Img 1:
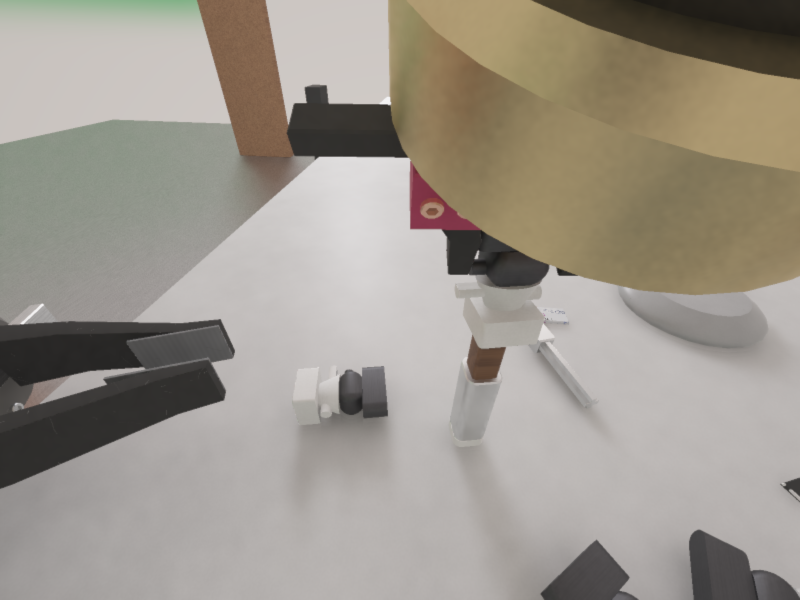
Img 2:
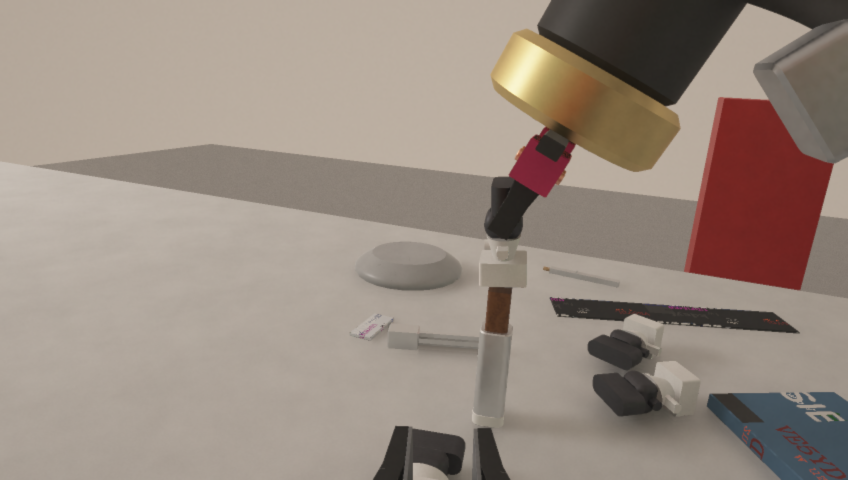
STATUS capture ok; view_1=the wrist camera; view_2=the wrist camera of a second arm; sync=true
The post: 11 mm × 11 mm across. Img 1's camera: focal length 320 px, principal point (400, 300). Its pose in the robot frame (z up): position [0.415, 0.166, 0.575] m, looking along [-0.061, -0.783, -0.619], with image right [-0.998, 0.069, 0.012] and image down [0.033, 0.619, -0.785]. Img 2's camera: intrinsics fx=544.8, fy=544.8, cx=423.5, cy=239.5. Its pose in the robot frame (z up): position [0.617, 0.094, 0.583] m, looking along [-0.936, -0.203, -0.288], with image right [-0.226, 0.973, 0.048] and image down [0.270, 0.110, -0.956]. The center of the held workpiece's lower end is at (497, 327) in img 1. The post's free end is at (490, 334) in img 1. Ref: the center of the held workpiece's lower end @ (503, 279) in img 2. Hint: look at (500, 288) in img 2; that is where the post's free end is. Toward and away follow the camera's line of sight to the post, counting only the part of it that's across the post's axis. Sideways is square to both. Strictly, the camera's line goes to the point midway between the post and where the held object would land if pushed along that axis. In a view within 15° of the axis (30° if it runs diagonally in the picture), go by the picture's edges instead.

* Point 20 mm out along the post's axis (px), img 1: (501, 293)
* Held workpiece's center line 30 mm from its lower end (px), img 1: (513, 255)
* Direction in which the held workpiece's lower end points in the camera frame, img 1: [0.00, 0.83, 0.55]
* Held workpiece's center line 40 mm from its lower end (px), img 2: (504, 196)
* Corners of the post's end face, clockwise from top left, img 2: (489, 283), (512, 285), (511, 294), (487, 291)
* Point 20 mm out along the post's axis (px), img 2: (504, 248)
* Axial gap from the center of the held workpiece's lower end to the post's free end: 4.3 mm
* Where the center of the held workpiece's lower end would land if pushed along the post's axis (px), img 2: (502, 287)
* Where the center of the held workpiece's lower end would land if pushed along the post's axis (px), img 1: (495, 335)

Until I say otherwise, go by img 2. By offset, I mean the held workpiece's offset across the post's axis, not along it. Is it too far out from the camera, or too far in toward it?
Too far out from the camera, 1.6 mm.

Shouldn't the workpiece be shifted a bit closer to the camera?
Yes

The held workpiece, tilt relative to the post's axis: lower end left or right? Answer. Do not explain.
Right

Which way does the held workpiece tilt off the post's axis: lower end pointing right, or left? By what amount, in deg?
Right, 4.7 degrees

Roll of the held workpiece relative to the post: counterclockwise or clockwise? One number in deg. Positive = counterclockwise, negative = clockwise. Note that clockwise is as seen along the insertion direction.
1.8

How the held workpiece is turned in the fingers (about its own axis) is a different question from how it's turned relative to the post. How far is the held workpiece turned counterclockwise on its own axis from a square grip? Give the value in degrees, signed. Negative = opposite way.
7.3

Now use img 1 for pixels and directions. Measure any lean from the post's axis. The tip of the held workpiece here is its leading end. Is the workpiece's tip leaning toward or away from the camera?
It's leaning toward the camera.

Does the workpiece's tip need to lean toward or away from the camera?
It needs to lean away from the camera.
